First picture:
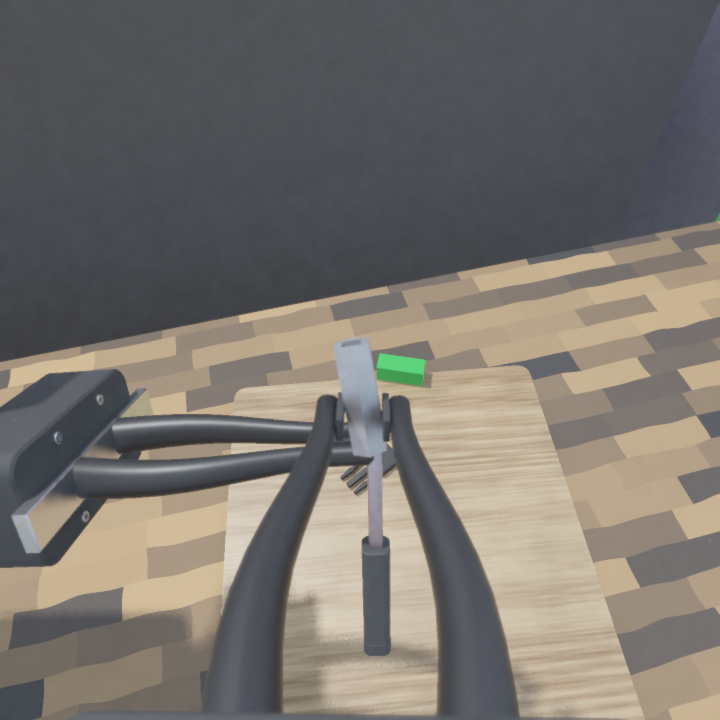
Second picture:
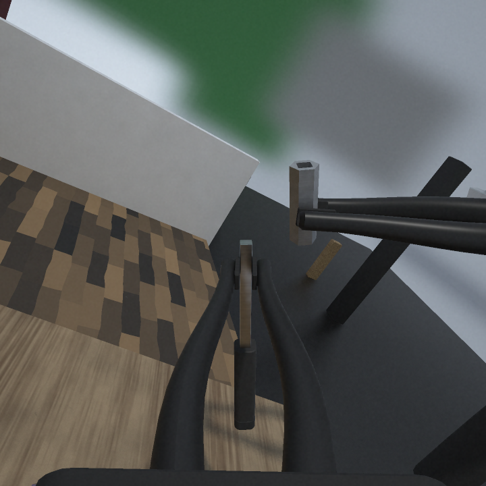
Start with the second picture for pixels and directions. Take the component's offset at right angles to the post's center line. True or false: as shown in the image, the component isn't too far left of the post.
True
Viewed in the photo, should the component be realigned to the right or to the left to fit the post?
Left
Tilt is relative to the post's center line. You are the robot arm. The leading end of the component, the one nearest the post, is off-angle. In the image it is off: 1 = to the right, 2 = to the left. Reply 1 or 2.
1
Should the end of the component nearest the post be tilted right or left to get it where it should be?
left
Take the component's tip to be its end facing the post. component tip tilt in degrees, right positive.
3.4
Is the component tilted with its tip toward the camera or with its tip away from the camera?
It's tilted 8.8° with its tip away from the camera.
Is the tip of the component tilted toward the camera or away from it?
away
